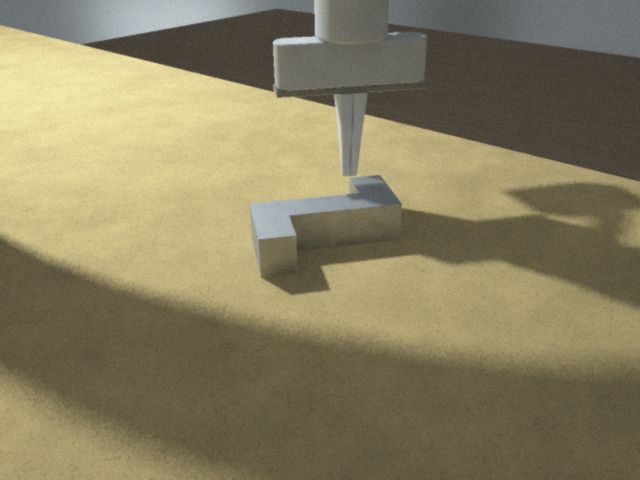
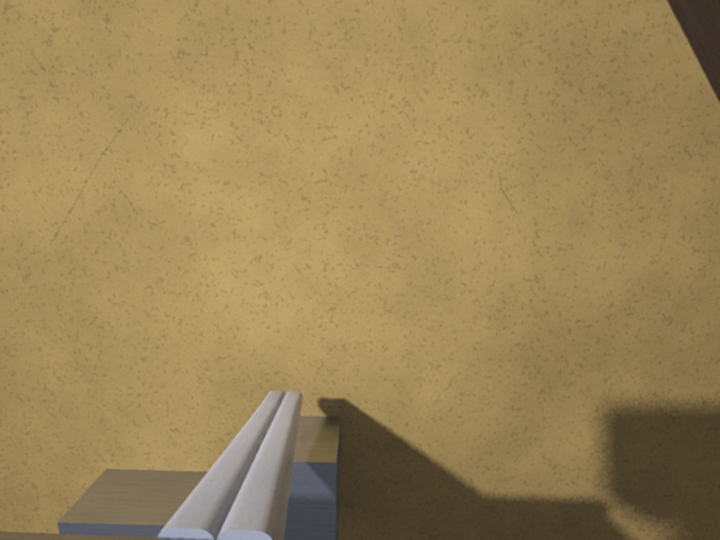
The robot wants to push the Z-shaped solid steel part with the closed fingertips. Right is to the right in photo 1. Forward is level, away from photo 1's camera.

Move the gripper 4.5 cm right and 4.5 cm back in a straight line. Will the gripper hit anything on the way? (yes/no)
yes
